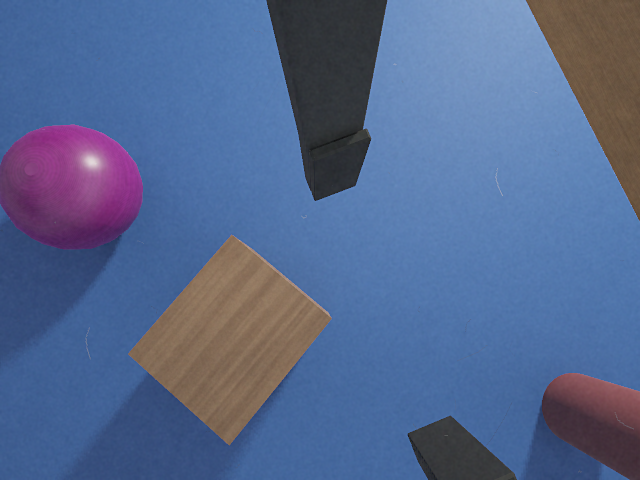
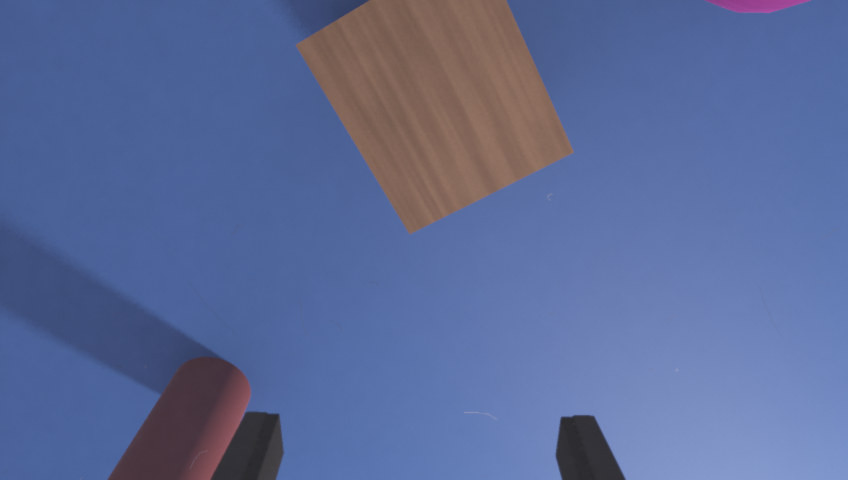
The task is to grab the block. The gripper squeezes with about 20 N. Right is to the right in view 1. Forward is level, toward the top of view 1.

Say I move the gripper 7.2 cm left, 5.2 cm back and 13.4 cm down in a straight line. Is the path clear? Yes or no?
No
